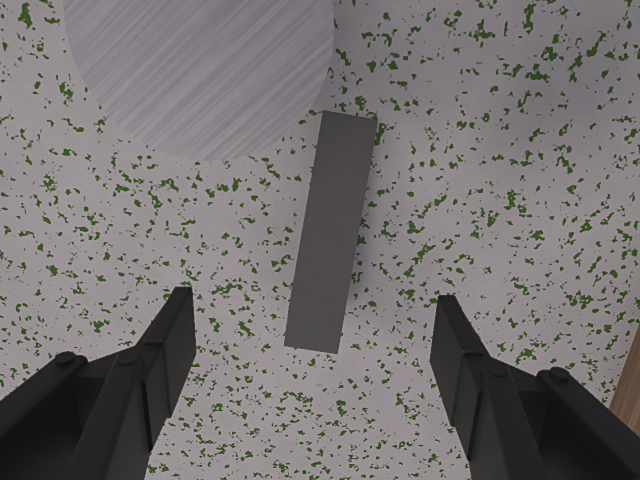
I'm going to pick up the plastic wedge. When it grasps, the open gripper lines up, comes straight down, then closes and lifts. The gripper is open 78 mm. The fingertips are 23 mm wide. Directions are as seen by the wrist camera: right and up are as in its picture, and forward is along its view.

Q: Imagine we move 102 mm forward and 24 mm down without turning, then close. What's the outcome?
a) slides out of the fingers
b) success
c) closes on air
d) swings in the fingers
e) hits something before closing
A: a
